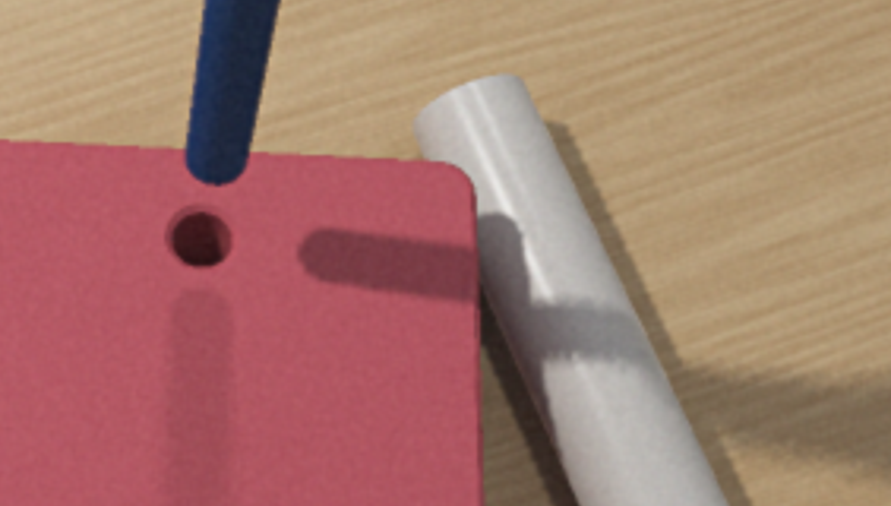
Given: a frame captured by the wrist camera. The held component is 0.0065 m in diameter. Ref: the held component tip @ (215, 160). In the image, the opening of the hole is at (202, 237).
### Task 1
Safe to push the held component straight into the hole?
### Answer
Yes. It's lined up and straight, so slide it straight in.
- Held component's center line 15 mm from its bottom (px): (227, 88)
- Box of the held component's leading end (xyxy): [190, 138, 240, 182]
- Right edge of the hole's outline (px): (233, 242)
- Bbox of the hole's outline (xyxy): [171, 209, 233, 265]
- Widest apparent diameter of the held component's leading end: 51 px
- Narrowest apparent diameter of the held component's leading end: 44 px
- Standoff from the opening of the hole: 19.1 mm
